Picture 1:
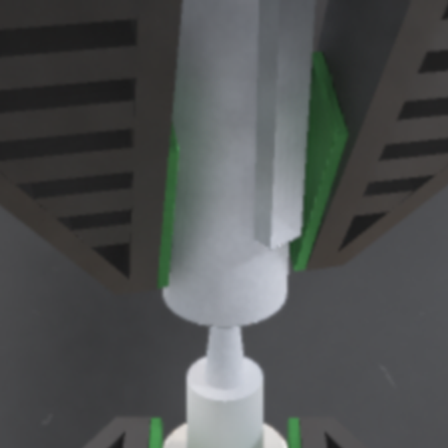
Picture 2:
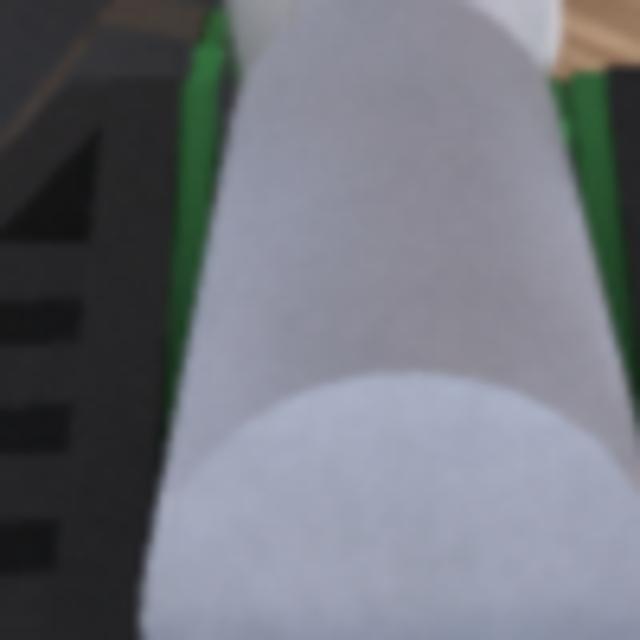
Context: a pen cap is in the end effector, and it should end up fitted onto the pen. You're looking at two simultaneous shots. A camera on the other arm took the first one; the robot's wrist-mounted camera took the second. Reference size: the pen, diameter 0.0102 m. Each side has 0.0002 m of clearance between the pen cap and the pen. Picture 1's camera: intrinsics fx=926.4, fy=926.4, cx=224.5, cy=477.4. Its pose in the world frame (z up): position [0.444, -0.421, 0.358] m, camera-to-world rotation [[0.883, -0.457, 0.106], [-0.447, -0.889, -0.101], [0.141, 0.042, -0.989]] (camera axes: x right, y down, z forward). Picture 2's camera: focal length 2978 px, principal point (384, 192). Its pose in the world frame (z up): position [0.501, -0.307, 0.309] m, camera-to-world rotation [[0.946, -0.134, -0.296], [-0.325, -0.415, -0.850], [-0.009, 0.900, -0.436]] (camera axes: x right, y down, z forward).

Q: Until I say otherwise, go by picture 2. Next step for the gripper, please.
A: It's lined up and straight, so push it straight on.
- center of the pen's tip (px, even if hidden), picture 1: (224, 318)
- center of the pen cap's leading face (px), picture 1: (224, 293)
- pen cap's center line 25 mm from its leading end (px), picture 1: (224, 66)
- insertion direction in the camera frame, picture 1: [0.00, 0.71, 0.70]
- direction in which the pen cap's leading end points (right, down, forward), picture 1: [0.00, 0.72, 0.70]
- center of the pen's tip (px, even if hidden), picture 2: (394, 128)
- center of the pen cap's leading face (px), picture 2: (395, 147)
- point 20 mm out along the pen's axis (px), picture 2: (398, 264)
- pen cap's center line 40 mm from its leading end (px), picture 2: (405, 492)
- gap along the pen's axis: 3.4 mm
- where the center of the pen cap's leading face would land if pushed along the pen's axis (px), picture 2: (394, 127)
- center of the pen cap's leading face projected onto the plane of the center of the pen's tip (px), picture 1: (224, 318)
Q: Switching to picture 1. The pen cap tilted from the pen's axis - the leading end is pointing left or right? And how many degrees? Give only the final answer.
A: 0 degrees
